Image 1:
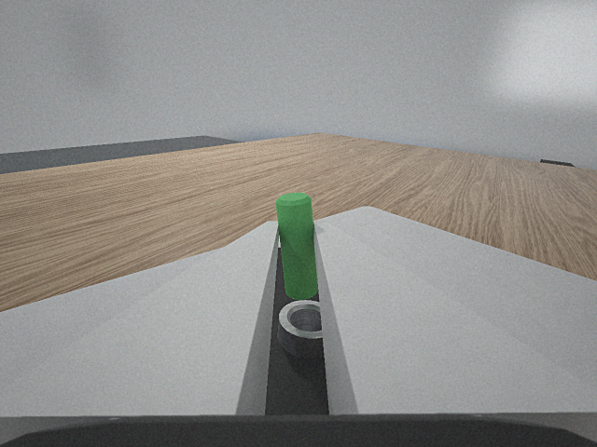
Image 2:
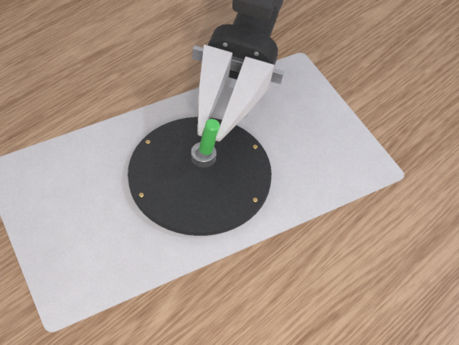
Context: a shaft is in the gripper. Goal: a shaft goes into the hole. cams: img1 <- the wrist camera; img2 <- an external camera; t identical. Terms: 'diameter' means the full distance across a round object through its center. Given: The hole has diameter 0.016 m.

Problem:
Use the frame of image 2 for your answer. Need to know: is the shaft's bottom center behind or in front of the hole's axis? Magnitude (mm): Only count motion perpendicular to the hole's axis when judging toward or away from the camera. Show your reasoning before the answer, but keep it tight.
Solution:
Image 2: bottom at [205, 150], hole at [203, 151]
Image 1: bottom at [302, 292], hole at [308, 317]
Let g be the gap along the axis, d the offset away from image 2's camera, and s the offset to the right in image 2
s ≈ 2.1 mm
In image 2 it looks 1.4 mm out along the axis: 0.63 g + 0.78 d = 1.4
In image 1 it looks 9.7 mm out along the axis: 0.8 g - 0.56 d - 0.23 s = 9.7
Solving: g = 8.9 mm, d = -5.4 mm
Answer: in front, 5.4 mm
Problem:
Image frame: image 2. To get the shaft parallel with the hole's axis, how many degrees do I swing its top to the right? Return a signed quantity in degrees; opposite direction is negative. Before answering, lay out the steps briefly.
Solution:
Bottom at [205, 150]
30 mm back along its center line: [210, 132]
If it were straight, that would be at [206, 130]
The difference has a component of 4.5 px to the right
At about 1.02 px/mm, that's 4.5 / 1.02 = 4.4 mm
Its top leans asin(4.4 / 30) = 8° that way, so its bottom points to the left
Answer: -8
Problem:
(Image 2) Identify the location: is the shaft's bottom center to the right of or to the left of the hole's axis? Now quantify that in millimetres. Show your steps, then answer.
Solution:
Bottom at [205, 150], hole at [203, 151]
Gap along the axis ≈ 9.0 mm
Pushed straight in, it lands at [205, 155]
Its miss has a component of 2.1 px to the right
Scale that way ≈ 0.97 px/mm
Offset = 2.1 / 0.97 = 2.2 mm
Answer: right, 2.2 mm
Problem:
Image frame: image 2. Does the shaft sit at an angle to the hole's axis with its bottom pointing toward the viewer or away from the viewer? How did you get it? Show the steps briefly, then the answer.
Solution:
Bottom at [205, 150]
30 mm back along its center line: [210, 132]
If it were straight, that would be at [206, 130]
The difference has a component of 1.3 px toward the viewer
At about 0.78 px/mm, that's 1.3 / 0.78 = 1.7 mm
Its top leans asin(1.7 / 30) = 3° that way, so its bottom points away from the viewer
Answer: away
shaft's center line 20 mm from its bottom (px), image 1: [298, 251]
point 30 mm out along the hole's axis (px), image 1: [315, 255]
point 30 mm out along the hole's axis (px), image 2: [203, 132]
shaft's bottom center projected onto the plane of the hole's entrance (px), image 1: [300, 310]
